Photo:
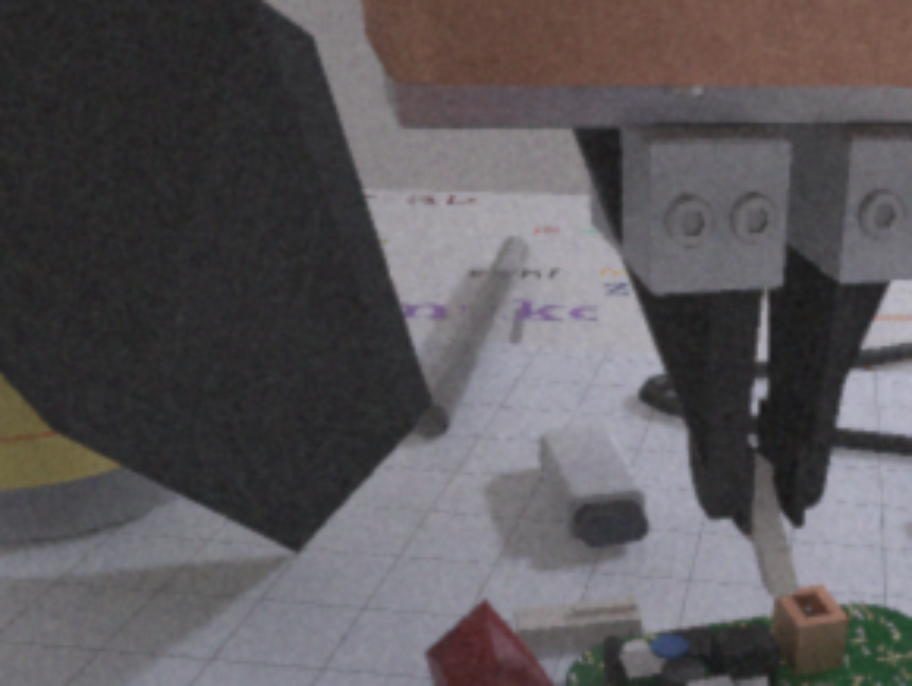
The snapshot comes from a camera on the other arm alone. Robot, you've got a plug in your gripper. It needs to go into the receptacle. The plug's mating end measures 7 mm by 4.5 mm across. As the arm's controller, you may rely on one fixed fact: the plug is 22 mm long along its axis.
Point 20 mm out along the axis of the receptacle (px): (821, 497)
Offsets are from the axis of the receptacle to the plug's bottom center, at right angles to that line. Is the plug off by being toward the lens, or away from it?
Toward the lens, 2 mm.
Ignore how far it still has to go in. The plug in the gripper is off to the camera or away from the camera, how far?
To the camera, 2 mm.
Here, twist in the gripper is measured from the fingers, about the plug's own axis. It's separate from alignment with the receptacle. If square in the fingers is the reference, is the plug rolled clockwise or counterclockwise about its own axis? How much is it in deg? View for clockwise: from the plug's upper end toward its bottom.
Unclear from this view: probably between 25° clockwise and 9° counterclockwise. I'd look again from closer, or from another side.
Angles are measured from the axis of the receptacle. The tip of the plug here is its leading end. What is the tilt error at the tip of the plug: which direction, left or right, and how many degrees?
Right, 18°
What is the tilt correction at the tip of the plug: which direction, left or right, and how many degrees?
Left, 18°
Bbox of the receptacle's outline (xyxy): [790, 591, 831, 617]
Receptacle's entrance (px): (810, 604)
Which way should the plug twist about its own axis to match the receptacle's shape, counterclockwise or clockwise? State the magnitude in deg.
Hard to tell from this view: somewhere between 11° clockwise and 22° counterclockwise. I'd look again from closer, or from another side.
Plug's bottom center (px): (781, 590)
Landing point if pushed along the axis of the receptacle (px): (780, 608)
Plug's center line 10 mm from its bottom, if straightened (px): (785, 536)
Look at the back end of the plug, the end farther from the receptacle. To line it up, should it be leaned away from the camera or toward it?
Toward it
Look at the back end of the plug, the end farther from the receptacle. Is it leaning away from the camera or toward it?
Away
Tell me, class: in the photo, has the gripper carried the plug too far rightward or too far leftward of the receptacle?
It has carried it too far leftward.
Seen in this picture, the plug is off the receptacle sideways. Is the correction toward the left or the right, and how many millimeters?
Toward the right, 5 mm
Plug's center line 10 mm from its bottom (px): (767, 533)
